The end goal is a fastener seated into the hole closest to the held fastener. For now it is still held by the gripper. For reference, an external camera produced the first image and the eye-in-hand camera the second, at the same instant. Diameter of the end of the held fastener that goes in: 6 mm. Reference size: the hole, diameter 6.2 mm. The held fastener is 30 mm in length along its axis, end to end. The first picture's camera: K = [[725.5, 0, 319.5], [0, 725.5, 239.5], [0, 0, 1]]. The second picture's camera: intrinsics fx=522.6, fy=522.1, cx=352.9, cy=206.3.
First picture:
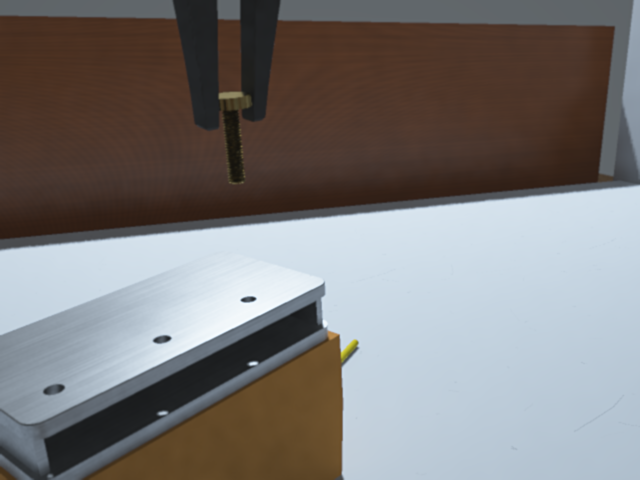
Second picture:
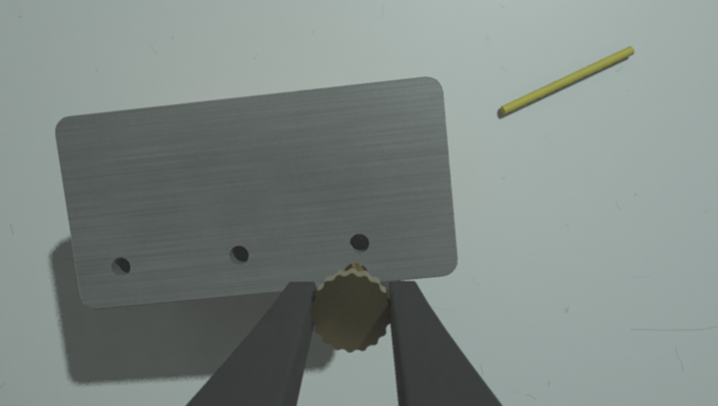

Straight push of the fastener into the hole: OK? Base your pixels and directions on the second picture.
Yes. It's lined up and straight, so slide it straight in.
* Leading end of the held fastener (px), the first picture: [237, 181]
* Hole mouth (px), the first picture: [248, 299]
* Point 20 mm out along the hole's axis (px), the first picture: [243, 248]
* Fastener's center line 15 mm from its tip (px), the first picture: [232, 138]
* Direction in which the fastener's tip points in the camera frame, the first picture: [0.05, 0.94, 0.34]
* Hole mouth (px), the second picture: [359, 243]
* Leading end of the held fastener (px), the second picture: [355, 274]
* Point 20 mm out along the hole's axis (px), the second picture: [358, 255]
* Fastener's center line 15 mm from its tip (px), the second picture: [353, 291]
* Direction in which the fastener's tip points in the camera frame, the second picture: [0.03, -0.10, 0.99]
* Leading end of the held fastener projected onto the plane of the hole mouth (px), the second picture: [359, 243]
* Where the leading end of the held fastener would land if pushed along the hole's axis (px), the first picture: [248, 299]
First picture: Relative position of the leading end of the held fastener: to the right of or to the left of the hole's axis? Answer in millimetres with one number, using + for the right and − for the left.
-0.1
